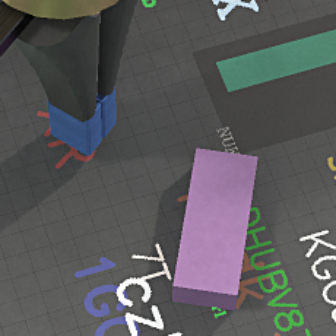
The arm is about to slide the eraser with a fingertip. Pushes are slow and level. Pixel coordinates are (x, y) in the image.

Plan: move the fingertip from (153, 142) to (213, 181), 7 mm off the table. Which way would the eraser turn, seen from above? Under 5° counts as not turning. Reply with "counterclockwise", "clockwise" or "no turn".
clockwise
